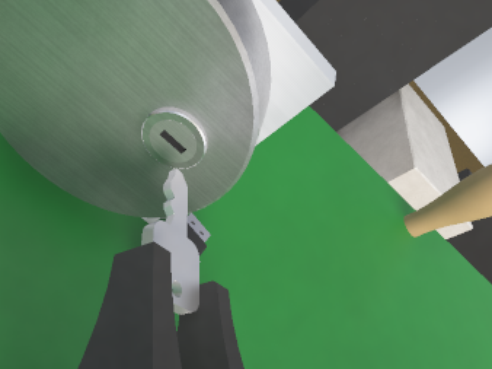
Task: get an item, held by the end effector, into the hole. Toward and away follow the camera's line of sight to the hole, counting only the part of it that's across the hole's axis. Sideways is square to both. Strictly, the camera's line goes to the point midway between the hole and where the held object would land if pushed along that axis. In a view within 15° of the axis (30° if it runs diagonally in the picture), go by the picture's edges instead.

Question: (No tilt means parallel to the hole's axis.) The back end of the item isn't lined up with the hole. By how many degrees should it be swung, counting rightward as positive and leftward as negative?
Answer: -20°
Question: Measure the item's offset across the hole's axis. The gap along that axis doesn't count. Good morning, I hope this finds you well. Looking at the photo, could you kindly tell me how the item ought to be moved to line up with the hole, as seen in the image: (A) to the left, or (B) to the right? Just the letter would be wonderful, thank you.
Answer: A
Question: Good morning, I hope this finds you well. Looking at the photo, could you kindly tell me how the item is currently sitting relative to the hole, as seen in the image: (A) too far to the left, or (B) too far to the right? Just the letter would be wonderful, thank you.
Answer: B
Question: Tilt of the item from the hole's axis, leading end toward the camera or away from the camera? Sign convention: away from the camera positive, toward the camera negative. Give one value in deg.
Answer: -6
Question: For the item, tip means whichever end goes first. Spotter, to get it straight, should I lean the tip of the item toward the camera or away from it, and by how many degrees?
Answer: Away from the camera, 6°
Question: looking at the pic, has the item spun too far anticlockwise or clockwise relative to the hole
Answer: clockwise
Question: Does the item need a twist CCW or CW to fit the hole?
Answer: It needs a 19° twist CCW.
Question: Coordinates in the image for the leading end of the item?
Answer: (175, 172)
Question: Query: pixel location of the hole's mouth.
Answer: (173, 141)
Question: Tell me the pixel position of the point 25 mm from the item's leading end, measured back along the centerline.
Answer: (172, 255)
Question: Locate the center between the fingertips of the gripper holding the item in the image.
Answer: (176, 270)
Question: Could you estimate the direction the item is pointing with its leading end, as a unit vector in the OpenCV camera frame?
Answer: [-0.02, -0.87, 0.50]
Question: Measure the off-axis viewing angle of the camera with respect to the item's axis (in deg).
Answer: 52°
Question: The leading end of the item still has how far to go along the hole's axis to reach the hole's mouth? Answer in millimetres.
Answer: 13 mm
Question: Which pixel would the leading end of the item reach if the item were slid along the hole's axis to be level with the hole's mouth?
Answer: (189, 145)
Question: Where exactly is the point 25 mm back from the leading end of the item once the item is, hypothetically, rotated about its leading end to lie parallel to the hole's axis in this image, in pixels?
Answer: (141, 238)
